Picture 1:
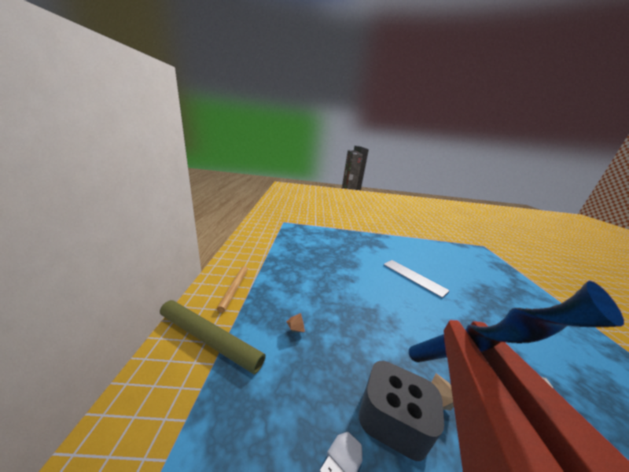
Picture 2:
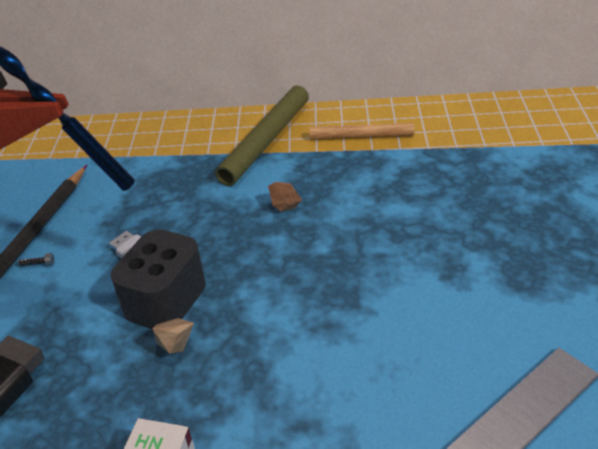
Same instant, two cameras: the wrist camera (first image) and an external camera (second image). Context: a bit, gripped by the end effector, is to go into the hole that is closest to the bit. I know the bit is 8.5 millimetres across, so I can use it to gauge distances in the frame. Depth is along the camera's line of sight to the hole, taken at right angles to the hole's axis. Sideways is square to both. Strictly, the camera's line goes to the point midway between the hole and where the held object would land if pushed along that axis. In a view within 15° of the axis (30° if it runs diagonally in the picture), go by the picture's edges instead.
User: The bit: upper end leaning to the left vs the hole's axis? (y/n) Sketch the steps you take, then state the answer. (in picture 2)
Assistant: Leading end at [129, 186]
50 mm back along its center line: [58, 113]
If it were straight, that would be at [106, 101]
The difference has a component of 50.1 px to the left
At about 2.16 px/mm, that's 50.1 / 2.16 = 23.2 mm
Its upper end leans asin(23.2 / 50) = 28° that way, so its leading end points to the right
Answer: Yes

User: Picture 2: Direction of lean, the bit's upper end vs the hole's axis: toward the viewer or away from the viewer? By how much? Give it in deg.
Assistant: 19 degrees away
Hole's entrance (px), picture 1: [393, 399]
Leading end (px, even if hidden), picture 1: [415, 353]
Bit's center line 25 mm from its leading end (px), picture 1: [434, 348]
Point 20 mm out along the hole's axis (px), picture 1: [401, 380]
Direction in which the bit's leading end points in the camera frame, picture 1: [0.03, 0.54, 0.84]
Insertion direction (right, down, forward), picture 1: [-0.11, 0.90, 0.42]
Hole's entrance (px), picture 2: [149, 248]
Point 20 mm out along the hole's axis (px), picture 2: [141, 221]
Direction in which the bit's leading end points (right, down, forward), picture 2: [0.59, 0.68, 0.44]
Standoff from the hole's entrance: 44.8 mm
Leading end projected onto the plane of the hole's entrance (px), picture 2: [147, 249]
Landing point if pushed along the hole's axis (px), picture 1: [394, 401]
